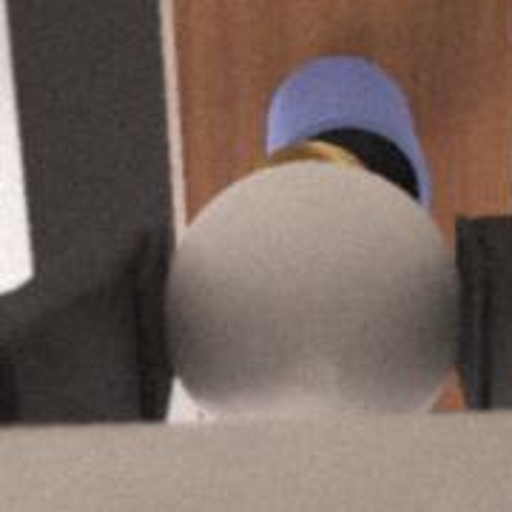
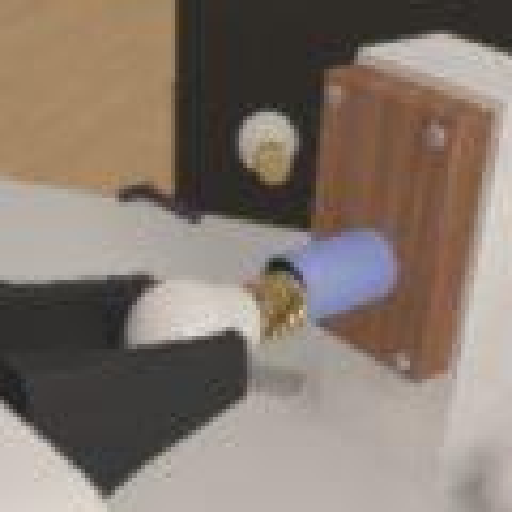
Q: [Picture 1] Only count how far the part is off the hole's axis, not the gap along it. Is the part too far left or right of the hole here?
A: left
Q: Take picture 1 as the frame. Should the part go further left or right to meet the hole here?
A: right
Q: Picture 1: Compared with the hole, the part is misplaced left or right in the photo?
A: Left
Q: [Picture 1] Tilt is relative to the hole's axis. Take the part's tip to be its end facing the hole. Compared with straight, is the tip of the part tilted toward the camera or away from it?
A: The tip is tilted 2° away from the camera.
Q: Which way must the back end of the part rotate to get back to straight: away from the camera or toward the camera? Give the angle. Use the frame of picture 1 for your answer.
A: Away from the camera, 2°
